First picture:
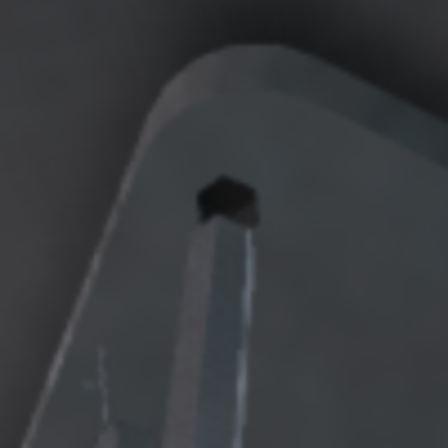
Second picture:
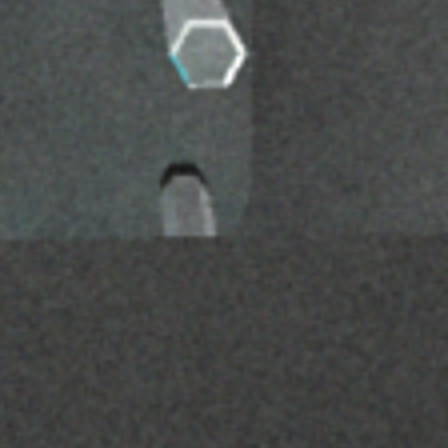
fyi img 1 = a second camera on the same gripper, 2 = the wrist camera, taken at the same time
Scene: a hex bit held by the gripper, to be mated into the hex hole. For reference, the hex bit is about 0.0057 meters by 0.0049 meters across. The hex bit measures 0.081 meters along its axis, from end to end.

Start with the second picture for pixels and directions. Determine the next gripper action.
It's lined up and straight, so slide it straight in.
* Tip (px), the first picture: (222, 246)
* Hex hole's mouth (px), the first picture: (228, 208)
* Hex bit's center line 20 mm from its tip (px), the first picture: (212, 352)
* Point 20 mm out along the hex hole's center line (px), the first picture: (218, 304)
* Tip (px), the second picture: (185, 196)
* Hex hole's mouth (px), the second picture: (182, 182)
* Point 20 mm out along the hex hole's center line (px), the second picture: (187, 220)
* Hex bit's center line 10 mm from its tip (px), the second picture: (187, 215)
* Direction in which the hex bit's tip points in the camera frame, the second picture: [0.00, -0.33, 0.94]
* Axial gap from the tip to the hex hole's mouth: 8.2 mm
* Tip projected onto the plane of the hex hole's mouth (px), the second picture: (183, 181)
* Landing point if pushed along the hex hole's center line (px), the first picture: (226, 209)
